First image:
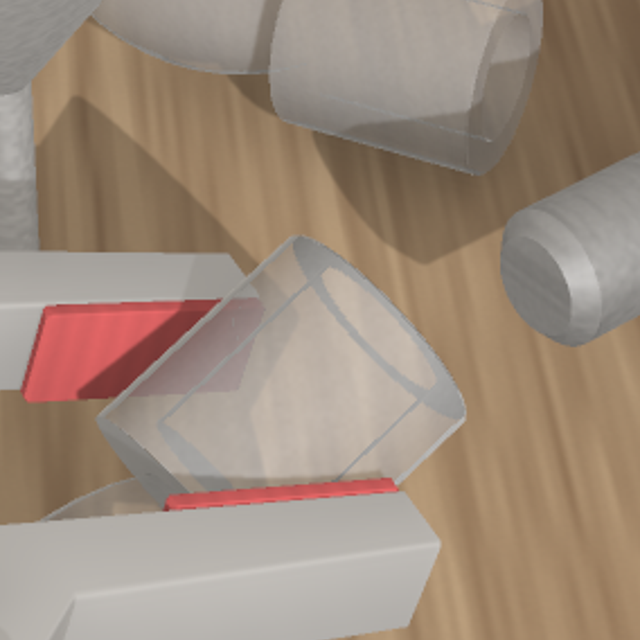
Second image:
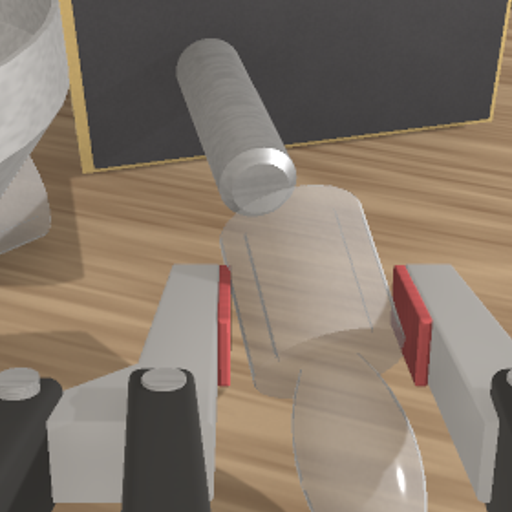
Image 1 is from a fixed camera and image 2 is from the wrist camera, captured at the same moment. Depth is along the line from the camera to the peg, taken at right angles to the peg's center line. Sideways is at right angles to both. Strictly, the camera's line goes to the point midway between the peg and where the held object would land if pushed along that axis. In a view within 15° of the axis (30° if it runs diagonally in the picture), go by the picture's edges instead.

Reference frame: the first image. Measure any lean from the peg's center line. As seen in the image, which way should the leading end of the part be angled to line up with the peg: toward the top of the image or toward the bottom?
bottom
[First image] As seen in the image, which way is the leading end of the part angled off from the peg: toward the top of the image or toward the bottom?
top
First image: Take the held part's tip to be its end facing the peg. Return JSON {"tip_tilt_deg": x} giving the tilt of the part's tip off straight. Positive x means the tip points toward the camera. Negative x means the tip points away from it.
{"tip_tilt_deg": 17}
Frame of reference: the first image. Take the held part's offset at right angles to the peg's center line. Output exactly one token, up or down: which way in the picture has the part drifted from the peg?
up
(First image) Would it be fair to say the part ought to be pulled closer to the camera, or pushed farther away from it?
pushed
